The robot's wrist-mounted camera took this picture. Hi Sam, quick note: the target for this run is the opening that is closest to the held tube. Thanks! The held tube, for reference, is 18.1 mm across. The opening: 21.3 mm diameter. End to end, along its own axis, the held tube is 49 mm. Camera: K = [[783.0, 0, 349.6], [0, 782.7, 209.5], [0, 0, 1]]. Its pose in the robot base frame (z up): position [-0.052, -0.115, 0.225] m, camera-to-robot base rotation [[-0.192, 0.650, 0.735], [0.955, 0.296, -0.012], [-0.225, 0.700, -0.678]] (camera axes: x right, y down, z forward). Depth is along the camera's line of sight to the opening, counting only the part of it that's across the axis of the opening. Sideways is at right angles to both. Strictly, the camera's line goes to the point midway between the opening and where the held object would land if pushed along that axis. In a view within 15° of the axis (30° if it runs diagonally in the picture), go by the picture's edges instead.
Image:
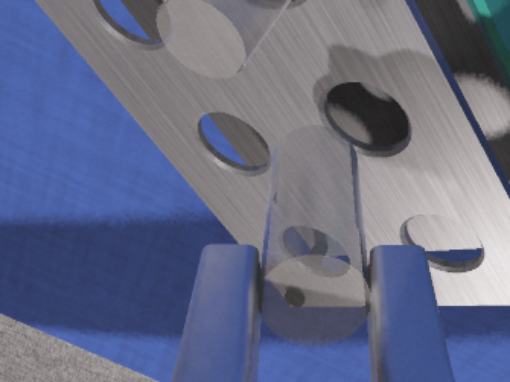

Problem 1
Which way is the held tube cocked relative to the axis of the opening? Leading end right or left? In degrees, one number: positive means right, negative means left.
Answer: -13
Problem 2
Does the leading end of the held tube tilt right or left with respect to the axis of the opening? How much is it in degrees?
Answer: left, 13 deg
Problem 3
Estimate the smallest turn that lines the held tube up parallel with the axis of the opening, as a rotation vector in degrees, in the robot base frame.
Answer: [19, 24, 1]
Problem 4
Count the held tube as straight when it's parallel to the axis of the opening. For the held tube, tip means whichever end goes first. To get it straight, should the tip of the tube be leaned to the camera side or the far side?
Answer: Lean it 28° to the camera side.
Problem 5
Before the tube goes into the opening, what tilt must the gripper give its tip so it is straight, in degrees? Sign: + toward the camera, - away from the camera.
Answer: +28°
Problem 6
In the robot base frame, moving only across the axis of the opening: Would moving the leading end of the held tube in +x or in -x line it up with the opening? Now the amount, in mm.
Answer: +x, 5 mm
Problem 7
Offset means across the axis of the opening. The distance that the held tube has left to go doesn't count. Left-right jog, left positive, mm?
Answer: -5 mm
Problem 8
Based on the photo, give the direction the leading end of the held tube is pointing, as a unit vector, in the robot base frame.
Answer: [0.31, -0.20, -0.93]
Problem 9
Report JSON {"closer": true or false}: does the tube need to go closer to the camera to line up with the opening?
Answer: {"closer": false}
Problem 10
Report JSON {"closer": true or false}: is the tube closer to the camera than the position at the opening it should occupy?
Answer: {"closer": true}
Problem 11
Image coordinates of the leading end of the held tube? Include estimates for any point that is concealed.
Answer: [315, 161]
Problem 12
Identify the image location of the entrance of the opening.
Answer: [364, 121]
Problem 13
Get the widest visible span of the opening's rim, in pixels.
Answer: 91 px
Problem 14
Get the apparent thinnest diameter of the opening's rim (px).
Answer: 61 px
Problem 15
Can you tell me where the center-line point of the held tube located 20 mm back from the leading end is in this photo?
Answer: [314, 210]
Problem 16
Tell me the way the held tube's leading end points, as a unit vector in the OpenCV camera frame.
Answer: [-0.04, -0.51, 0.86]
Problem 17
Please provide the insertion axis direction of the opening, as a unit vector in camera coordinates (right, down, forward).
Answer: [0.36, -0.72, 0.59]
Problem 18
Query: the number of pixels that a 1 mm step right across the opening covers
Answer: 4.3
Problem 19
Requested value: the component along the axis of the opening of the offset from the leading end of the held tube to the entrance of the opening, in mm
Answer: 21 mm
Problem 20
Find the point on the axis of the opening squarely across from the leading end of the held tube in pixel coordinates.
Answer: [330, 184]
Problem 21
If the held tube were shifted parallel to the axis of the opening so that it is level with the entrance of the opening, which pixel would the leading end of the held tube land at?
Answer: [351, 98]
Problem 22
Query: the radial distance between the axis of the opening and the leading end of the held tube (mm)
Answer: 7 mm
